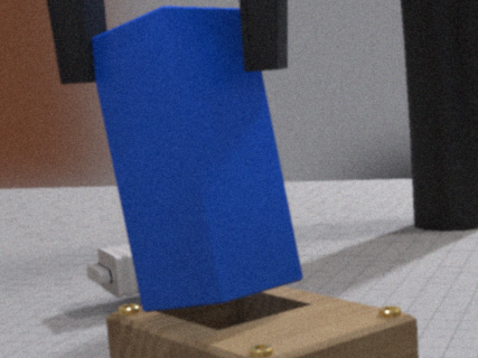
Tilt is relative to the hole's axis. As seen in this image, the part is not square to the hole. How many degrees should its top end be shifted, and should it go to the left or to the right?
7 degrees, to the right
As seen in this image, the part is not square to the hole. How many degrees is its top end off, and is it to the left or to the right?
7 degrees, to the left
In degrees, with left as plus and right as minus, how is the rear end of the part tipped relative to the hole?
+7°
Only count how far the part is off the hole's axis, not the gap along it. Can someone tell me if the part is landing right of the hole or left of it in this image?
It's landing left of it.
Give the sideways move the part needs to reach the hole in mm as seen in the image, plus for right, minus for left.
+2.1 mm
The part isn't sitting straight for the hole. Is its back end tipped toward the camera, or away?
Away
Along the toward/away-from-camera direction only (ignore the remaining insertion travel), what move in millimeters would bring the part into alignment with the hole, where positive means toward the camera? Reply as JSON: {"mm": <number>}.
{"mm": -5.3}
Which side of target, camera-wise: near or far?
Near.
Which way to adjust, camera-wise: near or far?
Far.
